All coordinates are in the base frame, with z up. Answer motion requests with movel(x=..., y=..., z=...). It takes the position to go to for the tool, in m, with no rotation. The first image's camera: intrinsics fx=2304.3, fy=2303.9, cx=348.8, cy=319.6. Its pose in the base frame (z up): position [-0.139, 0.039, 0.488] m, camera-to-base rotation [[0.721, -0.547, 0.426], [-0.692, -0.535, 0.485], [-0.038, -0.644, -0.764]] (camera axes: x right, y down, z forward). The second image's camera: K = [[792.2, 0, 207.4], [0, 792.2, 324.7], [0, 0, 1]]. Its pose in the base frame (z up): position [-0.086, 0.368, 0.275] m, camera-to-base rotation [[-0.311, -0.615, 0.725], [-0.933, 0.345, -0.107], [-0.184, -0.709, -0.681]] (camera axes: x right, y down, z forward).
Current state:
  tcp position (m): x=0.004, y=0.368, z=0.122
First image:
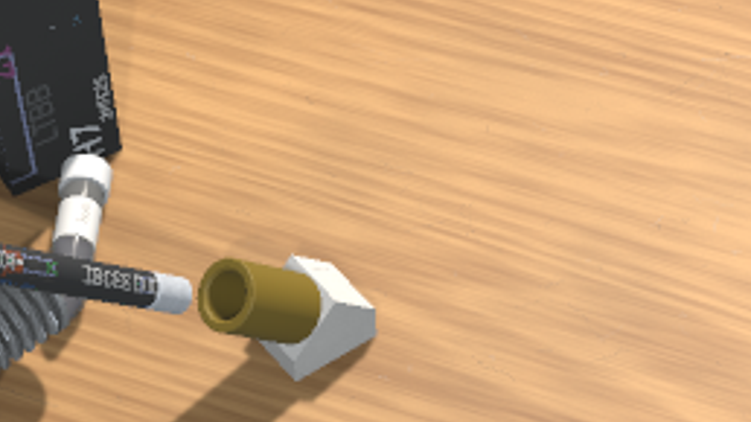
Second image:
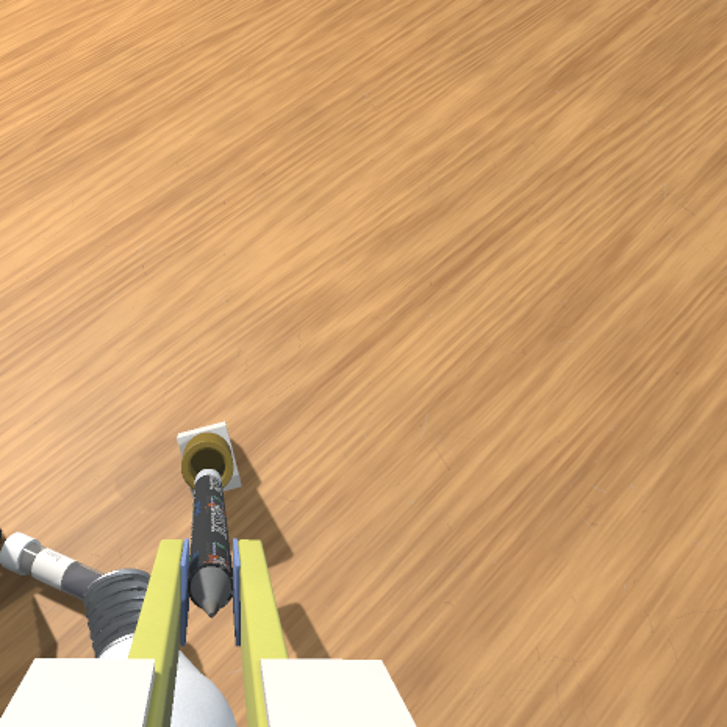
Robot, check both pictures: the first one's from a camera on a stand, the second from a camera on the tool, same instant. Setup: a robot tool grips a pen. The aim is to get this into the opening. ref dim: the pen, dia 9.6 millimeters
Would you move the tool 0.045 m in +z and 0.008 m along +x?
movel(x=0.012, y=0.368, z=0.167)

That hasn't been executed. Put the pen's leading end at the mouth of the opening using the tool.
movel(x=0.016, y=0.366, z=0.114)
